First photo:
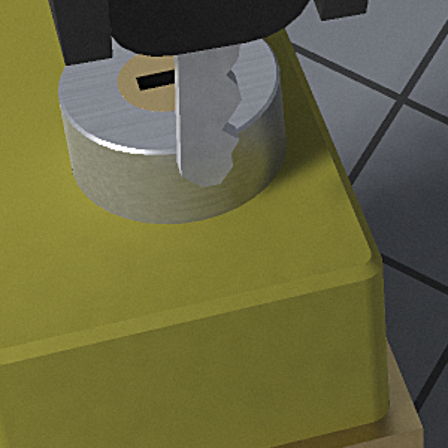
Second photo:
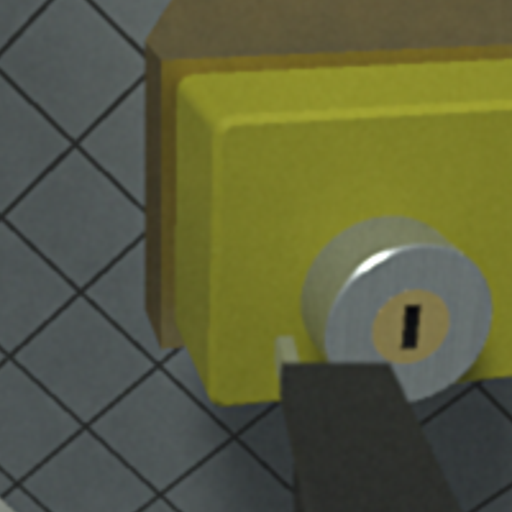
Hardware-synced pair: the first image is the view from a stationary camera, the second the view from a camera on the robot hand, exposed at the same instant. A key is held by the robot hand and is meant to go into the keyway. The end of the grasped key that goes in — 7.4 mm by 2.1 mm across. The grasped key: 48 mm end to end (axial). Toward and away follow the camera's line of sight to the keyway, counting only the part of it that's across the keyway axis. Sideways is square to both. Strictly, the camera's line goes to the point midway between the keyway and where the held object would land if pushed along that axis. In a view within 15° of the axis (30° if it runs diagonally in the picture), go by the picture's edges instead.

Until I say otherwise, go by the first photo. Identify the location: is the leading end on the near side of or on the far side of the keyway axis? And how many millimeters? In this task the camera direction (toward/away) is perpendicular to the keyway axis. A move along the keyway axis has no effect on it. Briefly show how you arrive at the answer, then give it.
The first photo: leading end at (209, 179), keyway at (168, 77)
The second photo: leading end at (281, 346), keyway at (410, 327)
Let g be the gap along the axis, d the offset away from the first photo's camera, and s the offset to the right in the first photo
s ≈ 3.4 mm
In the first photo it looks -12.8 mm out along the axis: 0.77 g + 0.63 d - 0.01 s = -12.8
In the second photo it looks -17.1 mm across the axis (right is positive): 0.66 d - 0.75 s = -17.1
Solving: g = 1.5 mm, d = -22.0 mm
=> 22.0 mm to the near side

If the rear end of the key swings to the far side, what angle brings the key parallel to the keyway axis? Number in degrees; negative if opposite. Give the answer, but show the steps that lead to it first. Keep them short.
If it were straight, the key would be seen about 48° from end-on
It's seen about 38° from end-on
Its rear end leans 48 - 38 = 10° to the near side, so its leading end points to the far side
=> +10

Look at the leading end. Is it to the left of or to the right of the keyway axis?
right

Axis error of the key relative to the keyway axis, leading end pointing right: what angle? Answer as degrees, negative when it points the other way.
-4
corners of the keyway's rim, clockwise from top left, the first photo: (135, 77), (196, 64), (201, 78), (140, 91)
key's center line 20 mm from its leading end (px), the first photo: (208, 70)
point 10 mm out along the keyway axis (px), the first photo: (160, 16)
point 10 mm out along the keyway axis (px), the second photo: (438, 357)
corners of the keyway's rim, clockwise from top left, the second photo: (404, 305), (421, 303), (417, 348), (400, 350)
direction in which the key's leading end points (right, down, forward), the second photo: [0.00, -0.36, 0.93]
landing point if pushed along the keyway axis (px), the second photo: (278, 341)
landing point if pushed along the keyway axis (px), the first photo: (210, 188)

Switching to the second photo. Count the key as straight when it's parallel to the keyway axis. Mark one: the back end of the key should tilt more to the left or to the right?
right

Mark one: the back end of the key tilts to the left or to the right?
left
